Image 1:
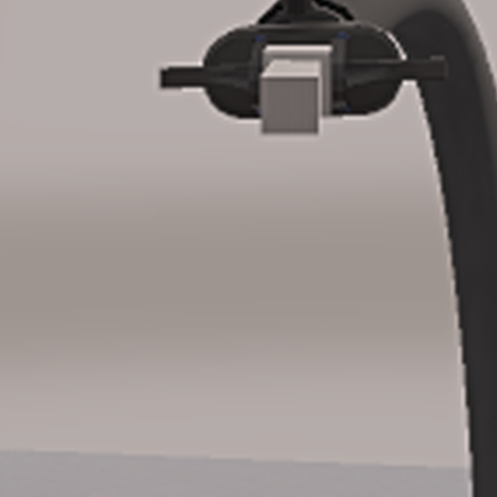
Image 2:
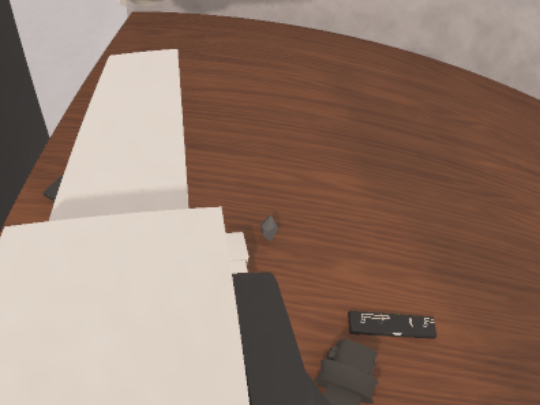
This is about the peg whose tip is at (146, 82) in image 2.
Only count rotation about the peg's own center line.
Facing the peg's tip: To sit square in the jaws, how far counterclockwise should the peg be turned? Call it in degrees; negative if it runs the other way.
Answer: 2.4
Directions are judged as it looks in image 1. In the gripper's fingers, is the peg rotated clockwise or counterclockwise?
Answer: Clockwise
